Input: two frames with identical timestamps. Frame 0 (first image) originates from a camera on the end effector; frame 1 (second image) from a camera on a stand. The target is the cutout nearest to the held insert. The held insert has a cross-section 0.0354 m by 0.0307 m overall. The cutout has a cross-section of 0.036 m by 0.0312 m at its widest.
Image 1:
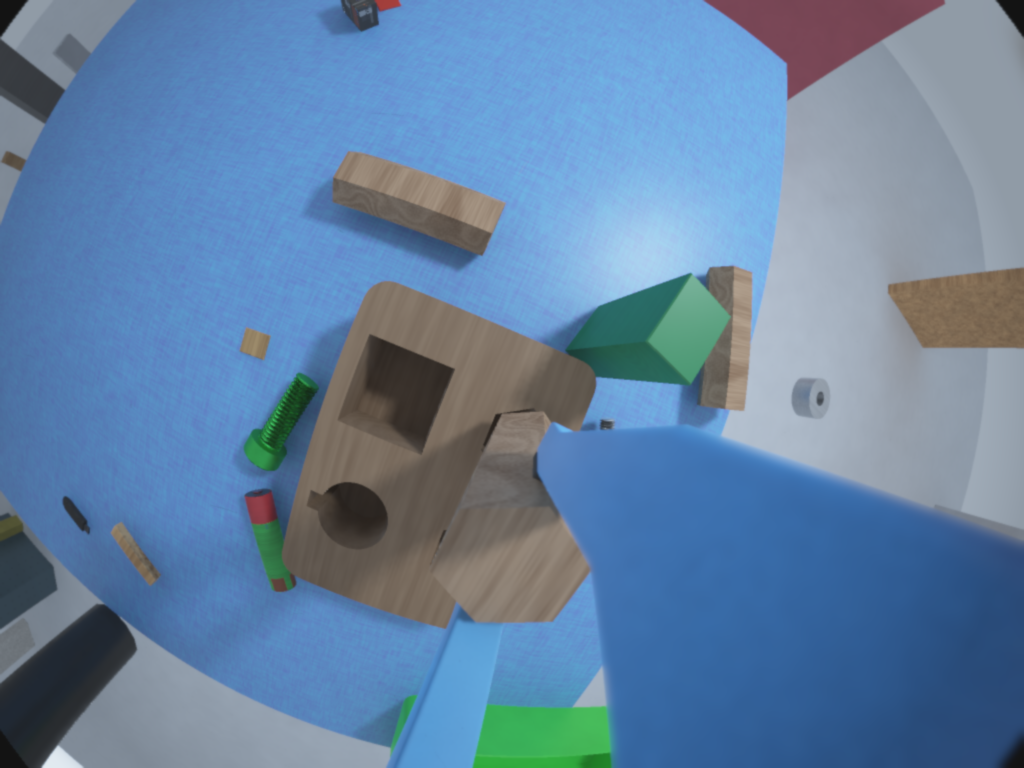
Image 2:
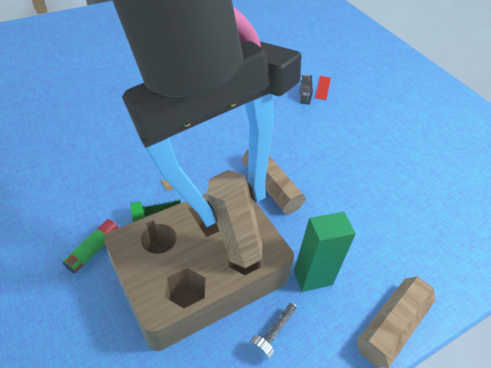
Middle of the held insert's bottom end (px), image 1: (524, 446)
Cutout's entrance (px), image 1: (519, 443)
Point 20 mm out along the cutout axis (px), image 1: (528, 453)
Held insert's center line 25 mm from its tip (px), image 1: (522, 466)
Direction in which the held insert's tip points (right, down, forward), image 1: [0.07, -0.13, 0.99]
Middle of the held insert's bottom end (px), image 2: (246, 252)
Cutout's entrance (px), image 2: (244, 259)
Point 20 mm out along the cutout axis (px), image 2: (245, 247)
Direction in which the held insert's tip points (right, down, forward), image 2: [0.17, 0.70, 0.69]
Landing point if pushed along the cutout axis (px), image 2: (245, 258)
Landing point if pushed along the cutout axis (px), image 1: (520, 441)
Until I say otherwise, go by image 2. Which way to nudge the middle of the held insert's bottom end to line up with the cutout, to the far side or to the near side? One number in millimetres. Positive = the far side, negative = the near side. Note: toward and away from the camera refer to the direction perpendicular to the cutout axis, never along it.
-0.5
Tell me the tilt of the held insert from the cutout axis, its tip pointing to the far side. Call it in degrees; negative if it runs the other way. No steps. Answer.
-3
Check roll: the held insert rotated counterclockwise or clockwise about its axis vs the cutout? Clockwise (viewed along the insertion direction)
Clockwise
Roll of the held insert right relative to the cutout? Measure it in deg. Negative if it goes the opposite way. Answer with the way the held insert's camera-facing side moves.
-4
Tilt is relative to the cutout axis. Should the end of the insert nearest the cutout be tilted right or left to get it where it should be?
left
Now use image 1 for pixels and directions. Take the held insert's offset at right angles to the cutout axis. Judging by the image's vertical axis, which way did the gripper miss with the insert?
Up
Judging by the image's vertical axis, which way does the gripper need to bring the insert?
Down
